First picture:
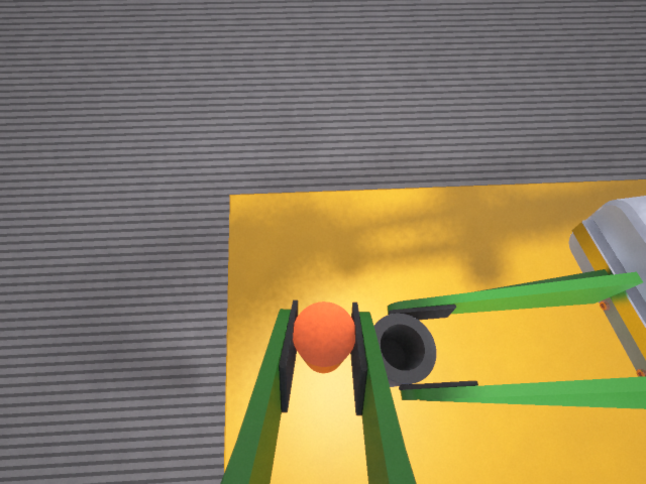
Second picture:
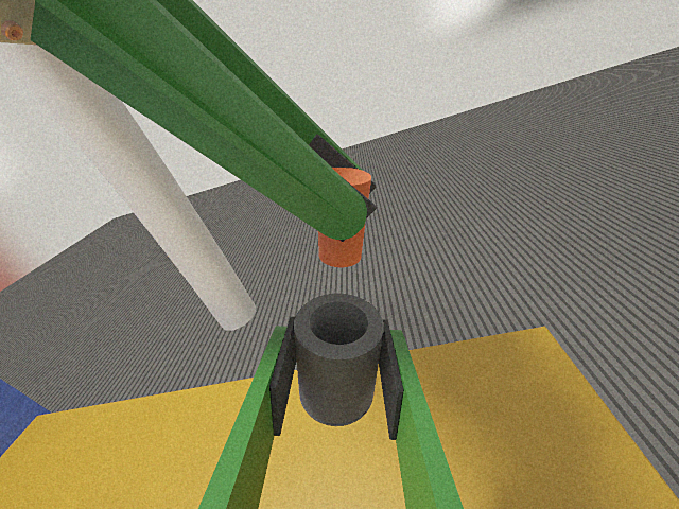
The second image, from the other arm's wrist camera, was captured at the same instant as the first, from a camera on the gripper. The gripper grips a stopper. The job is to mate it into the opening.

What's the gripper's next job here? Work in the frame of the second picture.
Move the stopper 38 mm toward the camera. Then push it straight in.
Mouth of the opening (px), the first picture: (402,346)
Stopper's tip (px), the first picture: (323,350)
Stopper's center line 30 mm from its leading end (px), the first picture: (324,336)
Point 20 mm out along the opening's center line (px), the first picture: (414,338)
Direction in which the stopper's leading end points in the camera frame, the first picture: [-0.01, 0.50, 0.87]
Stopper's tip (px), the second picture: (340,255)
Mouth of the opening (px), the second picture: (338,321)
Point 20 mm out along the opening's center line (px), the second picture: (340,276)
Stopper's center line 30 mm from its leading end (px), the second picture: (342,193)
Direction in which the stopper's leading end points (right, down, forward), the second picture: [-0.04, 0.84, 0.55]
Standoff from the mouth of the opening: 4 mm
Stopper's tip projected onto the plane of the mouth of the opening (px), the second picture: (339,262)
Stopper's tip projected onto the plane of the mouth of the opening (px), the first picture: (323,351)
